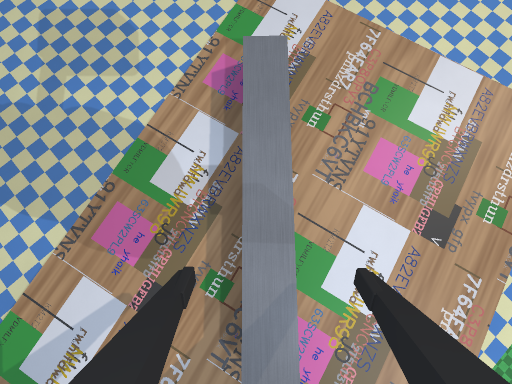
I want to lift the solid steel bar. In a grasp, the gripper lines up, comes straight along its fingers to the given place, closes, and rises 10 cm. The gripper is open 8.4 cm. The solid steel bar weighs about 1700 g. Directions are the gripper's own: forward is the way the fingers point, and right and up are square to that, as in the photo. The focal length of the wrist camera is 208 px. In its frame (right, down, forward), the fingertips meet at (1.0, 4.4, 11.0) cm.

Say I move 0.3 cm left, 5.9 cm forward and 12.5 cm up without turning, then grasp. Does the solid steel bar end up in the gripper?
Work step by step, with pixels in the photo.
Open fingertips: (198, 30) and (342, 31)
Their height above the table: 6.2 cm
Way in: clear.
Between the pads: nothing. They close 4.0 cm short of it.
Answer: No

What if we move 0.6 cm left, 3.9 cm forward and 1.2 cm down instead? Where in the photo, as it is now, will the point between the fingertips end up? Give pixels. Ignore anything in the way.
(262, 249)

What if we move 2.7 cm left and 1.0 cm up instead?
(222, 258)

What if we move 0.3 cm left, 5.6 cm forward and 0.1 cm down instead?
(265, 224)

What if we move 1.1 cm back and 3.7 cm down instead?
(273, 344)

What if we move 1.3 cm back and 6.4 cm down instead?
(272, 378)

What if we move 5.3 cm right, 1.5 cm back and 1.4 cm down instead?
(385, 321)
